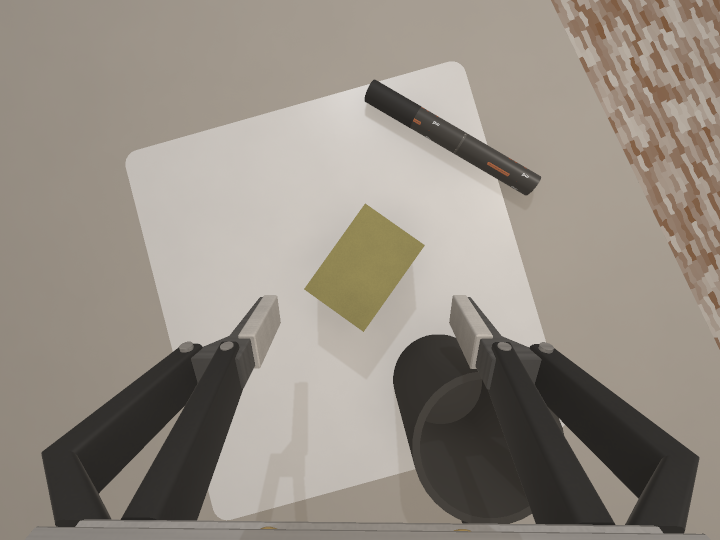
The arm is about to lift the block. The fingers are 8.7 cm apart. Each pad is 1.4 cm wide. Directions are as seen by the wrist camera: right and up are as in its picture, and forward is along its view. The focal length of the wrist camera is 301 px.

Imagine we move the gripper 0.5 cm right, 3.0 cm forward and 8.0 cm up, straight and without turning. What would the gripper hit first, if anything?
Nothing
